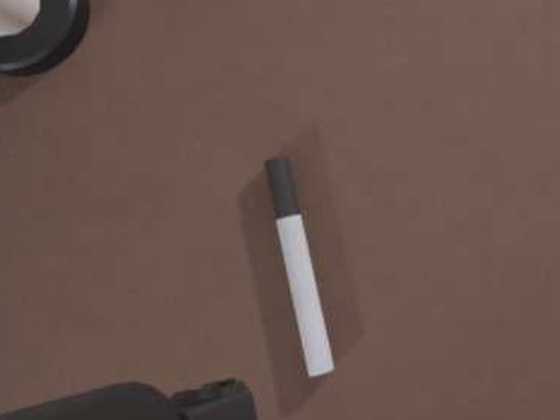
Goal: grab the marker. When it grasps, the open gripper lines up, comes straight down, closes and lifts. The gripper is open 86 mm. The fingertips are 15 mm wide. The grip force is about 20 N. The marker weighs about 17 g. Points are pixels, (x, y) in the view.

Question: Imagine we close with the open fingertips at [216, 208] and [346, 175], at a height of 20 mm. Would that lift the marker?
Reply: No.
